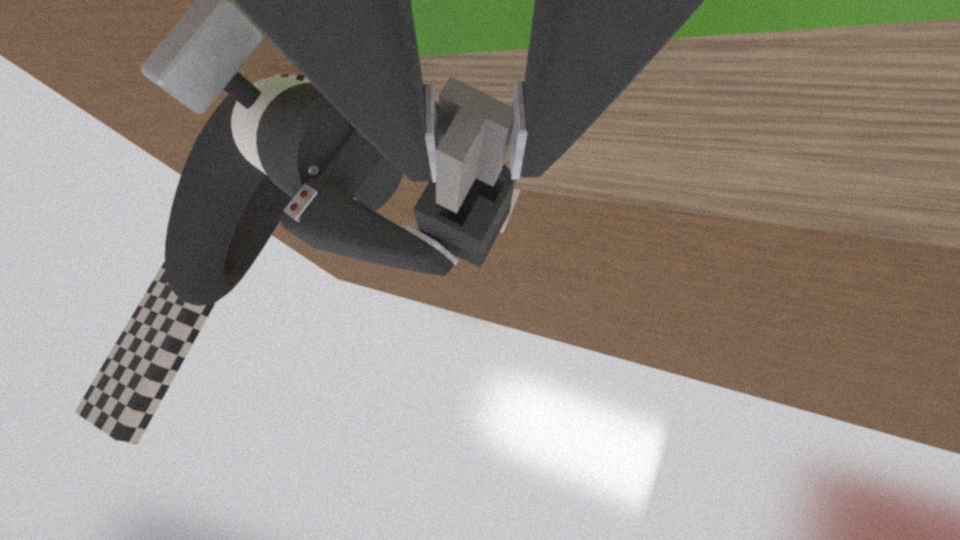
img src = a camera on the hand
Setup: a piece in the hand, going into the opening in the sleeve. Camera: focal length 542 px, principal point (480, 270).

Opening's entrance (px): (464, 193)
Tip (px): (460, 182)
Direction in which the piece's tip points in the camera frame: [-0.08, 0.22, 0.97]
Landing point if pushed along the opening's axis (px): (462, 211)

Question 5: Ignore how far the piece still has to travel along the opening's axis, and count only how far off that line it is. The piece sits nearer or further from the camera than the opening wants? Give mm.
Nearer, 7 mm.

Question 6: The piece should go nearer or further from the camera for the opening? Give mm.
Further, 7 mm.

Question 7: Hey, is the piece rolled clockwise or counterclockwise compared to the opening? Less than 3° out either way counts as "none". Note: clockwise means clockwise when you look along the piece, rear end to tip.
none

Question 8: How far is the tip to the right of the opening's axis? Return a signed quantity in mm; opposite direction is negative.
-1

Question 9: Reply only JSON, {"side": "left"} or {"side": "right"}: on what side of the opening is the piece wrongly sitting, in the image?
{"side": "left"}

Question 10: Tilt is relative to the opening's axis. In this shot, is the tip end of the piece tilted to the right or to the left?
It's tilted to the left.

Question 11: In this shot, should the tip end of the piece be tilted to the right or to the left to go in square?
It should be tilted to the right.

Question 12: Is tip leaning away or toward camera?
away

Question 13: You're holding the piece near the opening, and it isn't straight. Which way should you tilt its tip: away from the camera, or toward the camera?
toward
